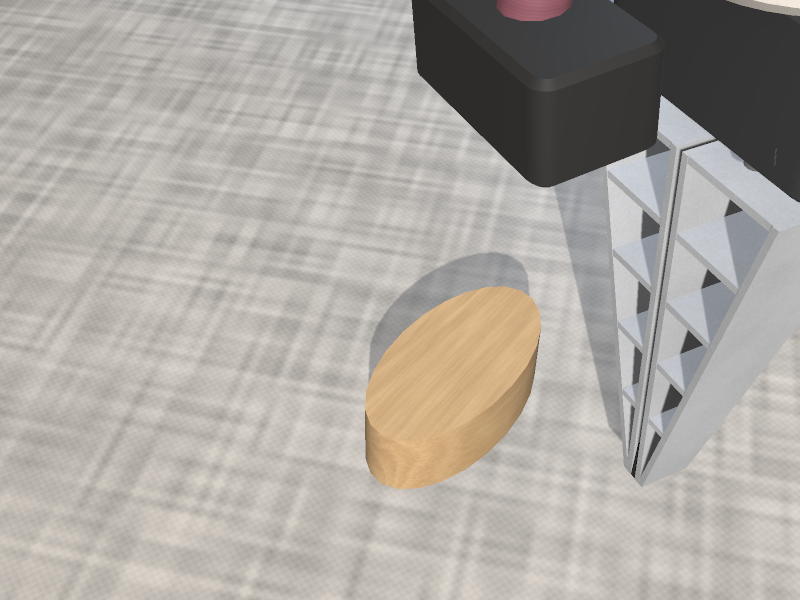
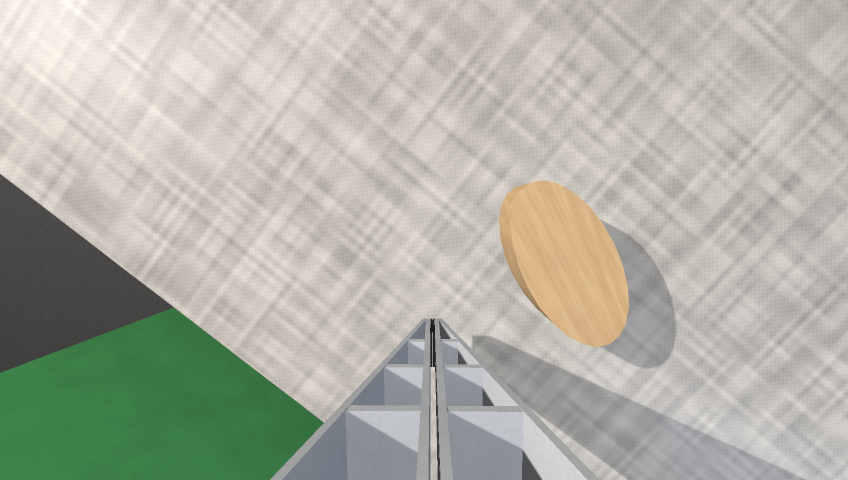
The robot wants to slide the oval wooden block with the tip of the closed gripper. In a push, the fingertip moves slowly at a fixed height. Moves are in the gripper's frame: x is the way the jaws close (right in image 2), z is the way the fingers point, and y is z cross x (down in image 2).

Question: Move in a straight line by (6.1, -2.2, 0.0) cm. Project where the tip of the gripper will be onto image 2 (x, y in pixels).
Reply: (561, 291)

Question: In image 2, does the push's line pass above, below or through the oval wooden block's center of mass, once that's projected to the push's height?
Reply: Below it

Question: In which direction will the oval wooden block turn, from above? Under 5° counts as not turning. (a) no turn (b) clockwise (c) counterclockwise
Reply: c

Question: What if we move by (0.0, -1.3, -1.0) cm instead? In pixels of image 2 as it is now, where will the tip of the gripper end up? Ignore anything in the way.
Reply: (432, 316)
